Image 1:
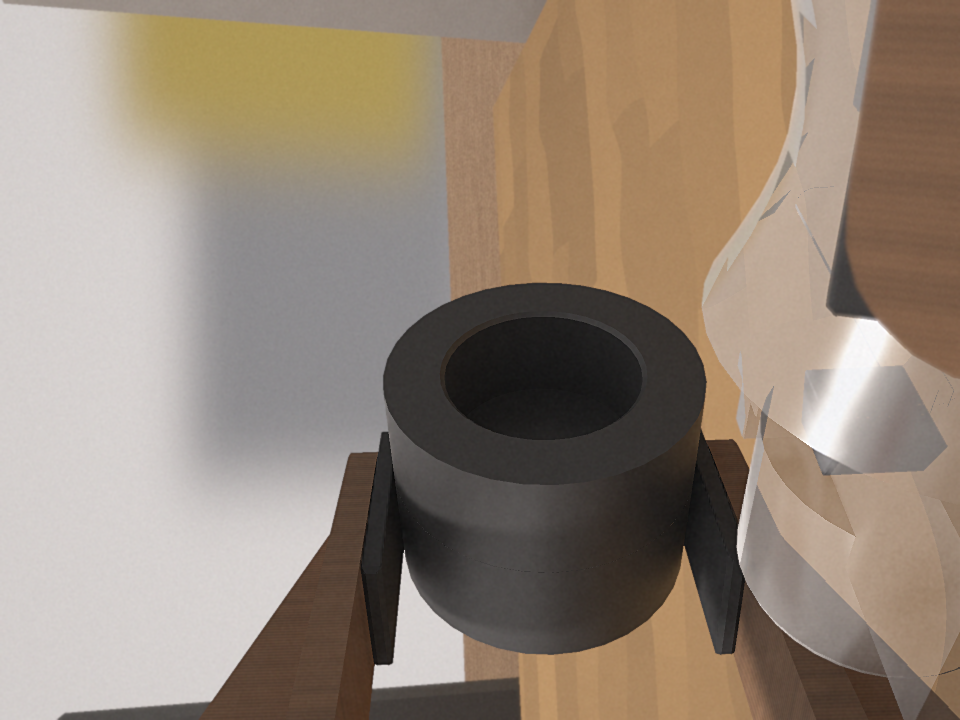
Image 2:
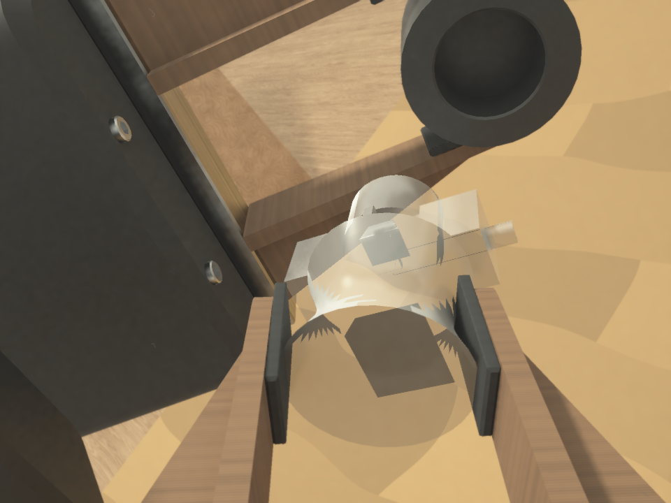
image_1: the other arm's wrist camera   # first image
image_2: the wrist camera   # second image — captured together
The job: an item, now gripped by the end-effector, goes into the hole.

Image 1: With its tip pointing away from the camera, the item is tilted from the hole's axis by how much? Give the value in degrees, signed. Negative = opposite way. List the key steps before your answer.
If it were straight, the item would be seen about 43° from end-on
It's seen about 41° from end-on
Its rear end leans 43 - 41 = 2° towards the camera, so its tip points away from the camera
=> 2
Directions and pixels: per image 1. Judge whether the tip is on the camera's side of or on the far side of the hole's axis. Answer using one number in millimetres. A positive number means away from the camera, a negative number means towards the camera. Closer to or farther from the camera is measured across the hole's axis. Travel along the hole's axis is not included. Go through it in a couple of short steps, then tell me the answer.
Image 1: tip at (866, 567), hole at (542, 369)
Image 2: tip at (396, 214), hole at (489, 66)
Let g be the gap along the axis, d the offset away from image 1's camera, and s the offset to the right in image 1
s ≈ 28.5 mm
In image 1 it looks -14.6 mm out along the axis: 0.78 g + 0.61 d - 0.13 s = -14.6
In image 2 it looks -26.2 mm across the axis (right is positive): 0.96 d - 0.29 s = -26.2
Solving: g = 0.6 mm, d = -18.7 mm
=> -18.7
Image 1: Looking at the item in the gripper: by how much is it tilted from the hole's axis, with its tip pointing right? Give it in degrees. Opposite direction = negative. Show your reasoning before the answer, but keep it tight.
Tip at (866, 567)
10 mm back along its center line: (899, 476)
If it were straight, that would be at (899, 471)
The difference has a component of 0.4 px left
At about 16.02 px/mm, that's 0.4 / 16.02 = 0.0 mm
Its rear end leans asin(0.0 / 10) = 0° that way
=> 0
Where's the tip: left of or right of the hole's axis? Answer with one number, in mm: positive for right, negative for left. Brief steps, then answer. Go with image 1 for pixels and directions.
Tip at (866, 567), hole at (542, 369)
Gap along the axis ≈ 0.6 mm
Pushed straight in, it lands at (864, 572)
Its miss has a component of 340.2 px right
Scale that way ≈ 11.94 px/mm
Offset = 340.2 / 11.94 = 28.5 mm
=> 28.5
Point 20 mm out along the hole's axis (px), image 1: (543, 183)
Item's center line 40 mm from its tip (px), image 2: (381, 348)
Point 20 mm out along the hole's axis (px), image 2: (503, 109)
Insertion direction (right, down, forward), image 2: [0.09, -0.56, 0.82]
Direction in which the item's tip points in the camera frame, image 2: [0.14, -0.56, 0.81]
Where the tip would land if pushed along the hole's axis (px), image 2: (396, 212)
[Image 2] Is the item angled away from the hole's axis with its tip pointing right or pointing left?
Right
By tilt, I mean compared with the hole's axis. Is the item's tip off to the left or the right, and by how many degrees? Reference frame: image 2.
The right, 3°
